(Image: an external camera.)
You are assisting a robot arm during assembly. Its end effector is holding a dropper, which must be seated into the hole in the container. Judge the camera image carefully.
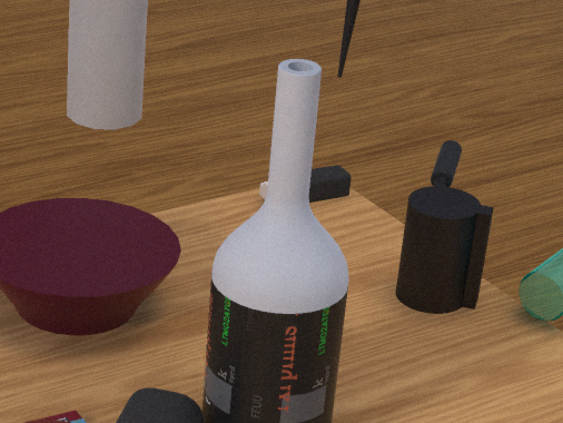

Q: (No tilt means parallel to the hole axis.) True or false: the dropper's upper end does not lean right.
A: false

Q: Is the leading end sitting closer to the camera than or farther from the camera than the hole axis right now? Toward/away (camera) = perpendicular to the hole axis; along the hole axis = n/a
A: Closer

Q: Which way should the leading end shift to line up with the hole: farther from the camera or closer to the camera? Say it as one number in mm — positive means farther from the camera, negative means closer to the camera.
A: 7

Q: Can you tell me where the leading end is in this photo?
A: (339, 76)

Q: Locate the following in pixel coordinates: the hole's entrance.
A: (300, 66)

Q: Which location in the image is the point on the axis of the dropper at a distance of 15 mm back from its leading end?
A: (346, 36)

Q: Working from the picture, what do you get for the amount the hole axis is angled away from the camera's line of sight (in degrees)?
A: 68

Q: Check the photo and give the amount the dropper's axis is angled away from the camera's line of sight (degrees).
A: 71

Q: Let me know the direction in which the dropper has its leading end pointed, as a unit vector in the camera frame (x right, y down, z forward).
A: [-0.12, 0.86, 0.50]

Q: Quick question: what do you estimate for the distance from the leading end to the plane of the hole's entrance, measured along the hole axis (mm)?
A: 0

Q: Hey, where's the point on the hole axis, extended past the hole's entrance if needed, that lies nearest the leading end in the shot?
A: (300, 66)

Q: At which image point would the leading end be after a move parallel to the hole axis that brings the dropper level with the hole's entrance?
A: (339, 77)
